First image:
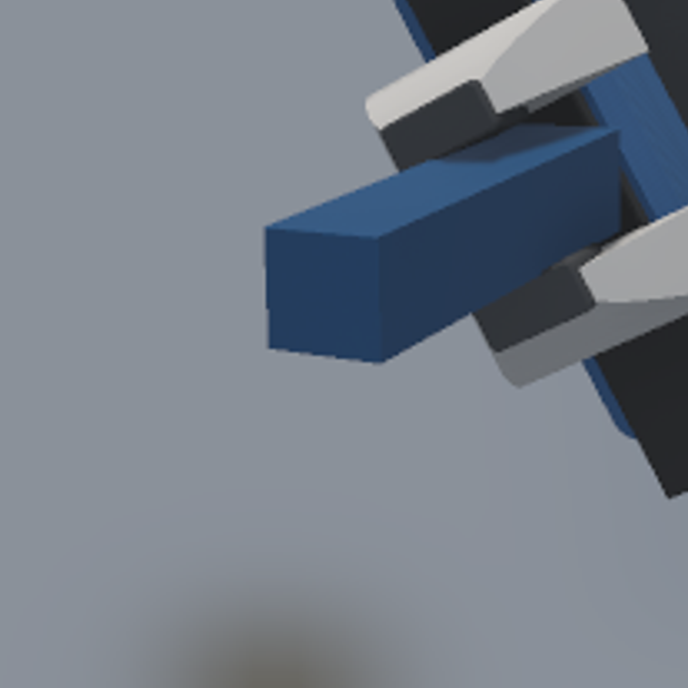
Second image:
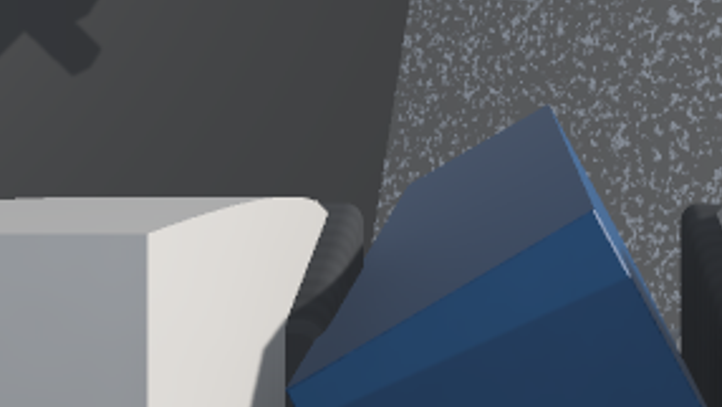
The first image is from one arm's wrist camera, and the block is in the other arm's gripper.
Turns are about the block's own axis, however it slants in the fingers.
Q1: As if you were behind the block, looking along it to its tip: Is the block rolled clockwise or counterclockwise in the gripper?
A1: Counterclockwise

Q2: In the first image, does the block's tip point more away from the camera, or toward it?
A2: Toward

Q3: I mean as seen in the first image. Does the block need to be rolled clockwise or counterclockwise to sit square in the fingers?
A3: Counterclockwise

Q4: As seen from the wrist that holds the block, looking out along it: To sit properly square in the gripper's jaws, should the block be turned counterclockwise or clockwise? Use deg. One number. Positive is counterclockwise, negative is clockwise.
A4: -29
